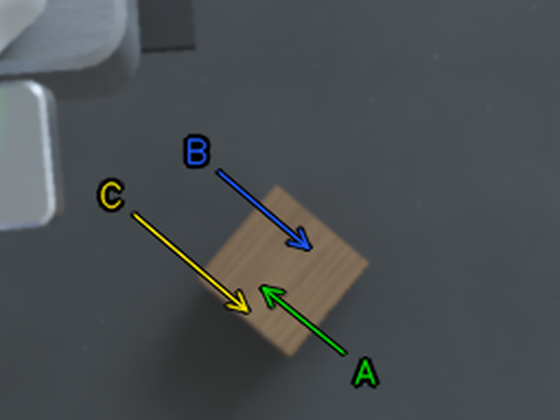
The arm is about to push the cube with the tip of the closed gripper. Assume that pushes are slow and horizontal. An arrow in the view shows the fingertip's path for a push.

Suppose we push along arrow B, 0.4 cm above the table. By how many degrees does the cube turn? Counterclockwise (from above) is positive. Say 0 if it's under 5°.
-46
